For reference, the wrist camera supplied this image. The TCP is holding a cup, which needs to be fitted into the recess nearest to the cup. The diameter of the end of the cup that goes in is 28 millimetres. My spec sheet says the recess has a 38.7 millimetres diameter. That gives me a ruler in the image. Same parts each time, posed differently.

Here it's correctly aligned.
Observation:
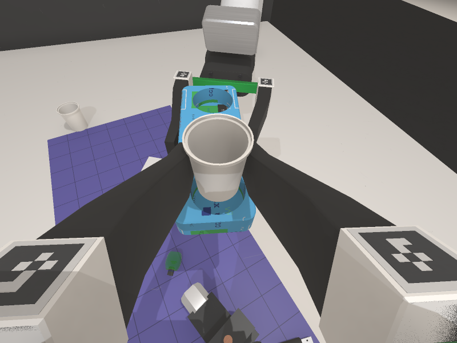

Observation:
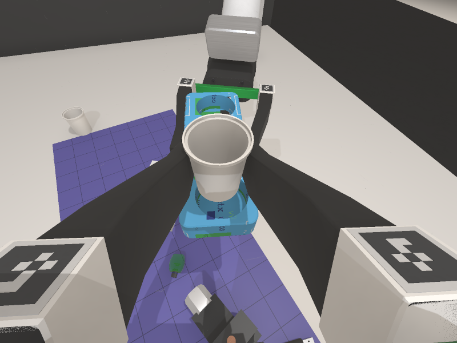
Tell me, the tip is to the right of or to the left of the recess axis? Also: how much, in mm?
left, 2.6 mm
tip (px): [218, 183]
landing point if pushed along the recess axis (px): [218, 194]

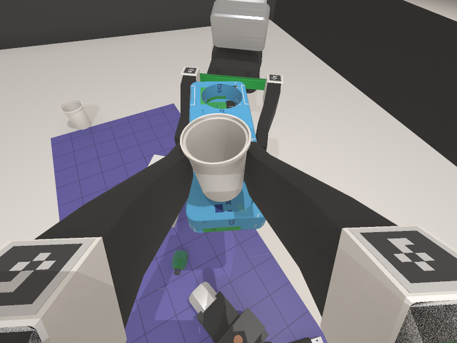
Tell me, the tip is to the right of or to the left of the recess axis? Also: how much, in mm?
left, 6.2 mm
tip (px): [222, 183]
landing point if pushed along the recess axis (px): [221, 185]

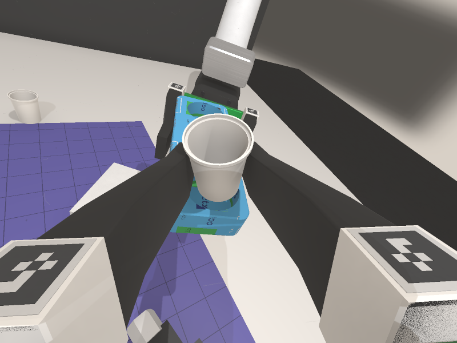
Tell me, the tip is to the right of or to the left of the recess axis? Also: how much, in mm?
right, 2.5 mm
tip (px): [218, 183]
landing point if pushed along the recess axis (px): [216, 187]

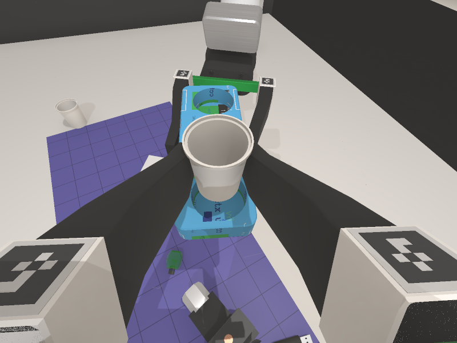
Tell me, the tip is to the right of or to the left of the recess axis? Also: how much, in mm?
left, 0.7 mm
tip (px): [218, 182]
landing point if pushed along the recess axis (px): [218, 189]

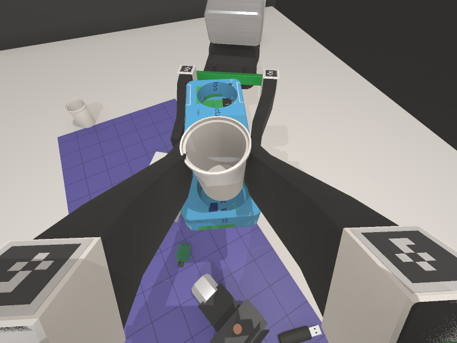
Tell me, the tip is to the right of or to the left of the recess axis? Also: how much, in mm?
left, 1.1 mm
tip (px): [222, 181]
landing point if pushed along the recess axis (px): [222, 186]

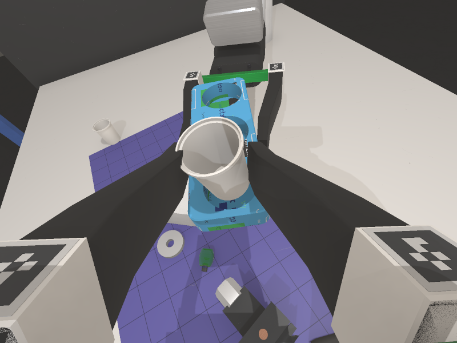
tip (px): [229, 180]
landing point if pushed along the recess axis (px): [230, 183]

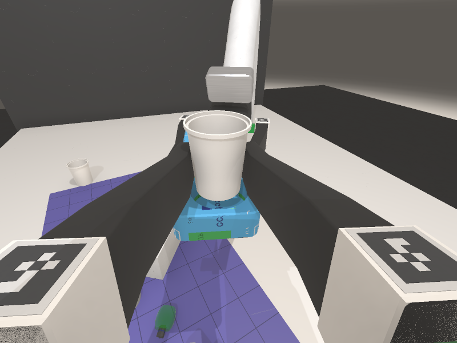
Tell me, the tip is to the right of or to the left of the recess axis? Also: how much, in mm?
left, 0.9 mm
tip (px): [218, 186]
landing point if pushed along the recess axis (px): [218, 191]
